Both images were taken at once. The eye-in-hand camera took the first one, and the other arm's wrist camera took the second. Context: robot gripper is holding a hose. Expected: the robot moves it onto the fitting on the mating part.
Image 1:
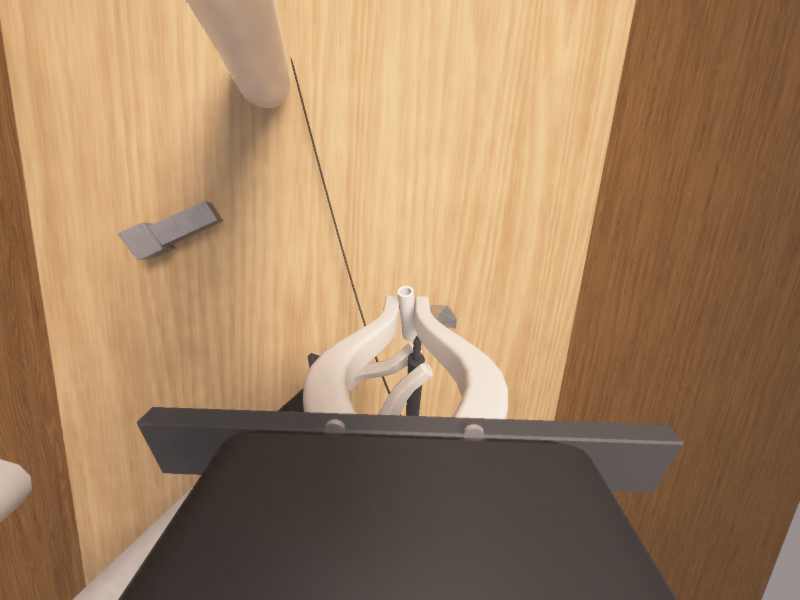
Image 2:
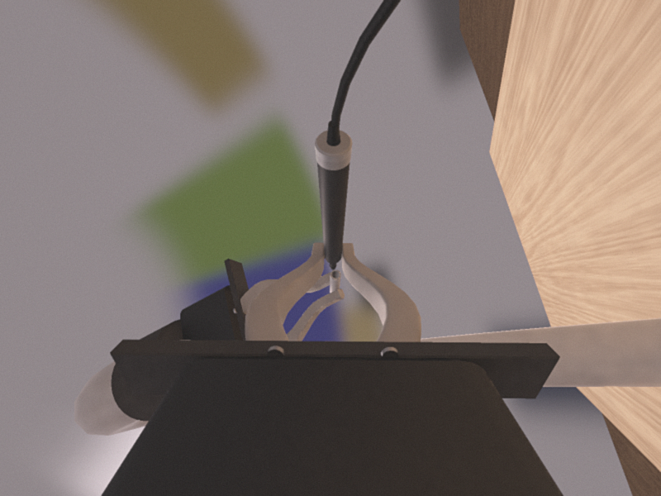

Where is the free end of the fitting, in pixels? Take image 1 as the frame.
x=417, y=338
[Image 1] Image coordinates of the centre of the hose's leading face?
x=409, y=335
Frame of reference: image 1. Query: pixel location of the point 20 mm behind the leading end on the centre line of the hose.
x=407, y=313
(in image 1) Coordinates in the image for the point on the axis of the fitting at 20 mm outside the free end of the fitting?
x=419, y=315
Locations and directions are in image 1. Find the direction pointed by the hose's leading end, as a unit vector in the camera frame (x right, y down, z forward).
[0.07, 0.69, 0.72]
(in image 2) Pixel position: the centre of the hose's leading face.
x=335, y=274
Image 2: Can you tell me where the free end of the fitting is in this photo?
x=333, y=267
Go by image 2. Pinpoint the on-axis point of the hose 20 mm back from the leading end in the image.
x=334, y=284
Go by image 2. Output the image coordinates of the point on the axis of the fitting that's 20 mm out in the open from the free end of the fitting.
x=333, y=275
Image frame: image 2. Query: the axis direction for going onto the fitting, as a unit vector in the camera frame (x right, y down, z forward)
[-0.01, -0.41, -0.91]
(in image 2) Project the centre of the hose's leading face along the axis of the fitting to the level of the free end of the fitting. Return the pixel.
x=335, y=273
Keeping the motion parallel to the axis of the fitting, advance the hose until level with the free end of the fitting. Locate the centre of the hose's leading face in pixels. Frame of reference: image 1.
x=409, y=338
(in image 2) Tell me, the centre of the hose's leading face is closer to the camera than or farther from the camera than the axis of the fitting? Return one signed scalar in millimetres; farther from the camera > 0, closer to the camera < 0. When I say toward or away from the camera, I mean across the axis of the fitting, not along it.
-5
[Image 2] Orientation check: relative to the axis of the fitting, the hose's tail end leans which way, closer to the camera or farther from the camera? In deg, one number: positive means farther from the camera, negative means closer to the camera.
-5
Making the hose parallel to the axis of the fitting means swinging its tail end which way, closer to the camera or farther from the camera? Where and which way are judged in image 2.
Farther
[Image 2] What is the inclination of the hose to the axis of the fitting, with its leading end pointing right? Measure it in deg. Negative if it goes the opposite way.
+1
